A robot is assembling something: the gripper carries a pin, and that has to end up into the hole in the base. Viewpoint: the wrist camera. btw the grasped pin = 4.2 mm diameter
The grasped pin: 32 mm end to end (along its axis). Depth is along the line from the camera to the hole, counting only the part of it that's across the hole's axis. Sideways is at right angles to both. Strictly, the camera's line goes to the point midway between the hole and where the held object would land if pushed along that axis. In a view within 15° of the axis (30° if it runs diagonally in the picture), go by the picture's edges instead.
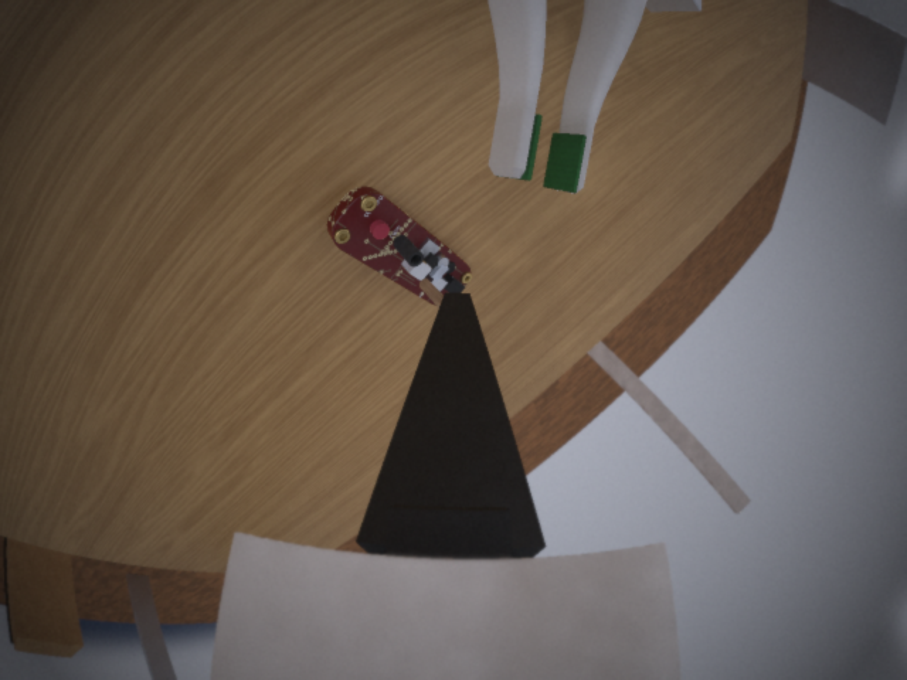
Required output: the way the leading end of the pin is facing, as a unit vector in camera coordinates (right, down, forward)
[-0.50, -0.59, 0.64]
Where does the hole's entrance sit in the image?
[416, 259]
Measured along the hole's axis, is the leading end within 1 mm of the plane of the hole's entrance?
no
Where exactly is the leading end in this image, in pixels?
[424, 283]
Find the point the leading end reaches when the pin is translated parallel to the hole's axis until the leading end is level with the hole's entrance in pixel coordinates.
[408, 264]
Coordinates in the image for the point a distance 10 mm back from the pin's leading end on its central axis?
[437, 297]
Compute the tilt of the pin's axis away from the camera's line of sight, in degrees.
41°
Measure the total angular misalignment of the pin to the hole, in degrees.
4°
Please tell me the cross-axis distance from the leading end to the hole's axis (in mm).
3.6 mm
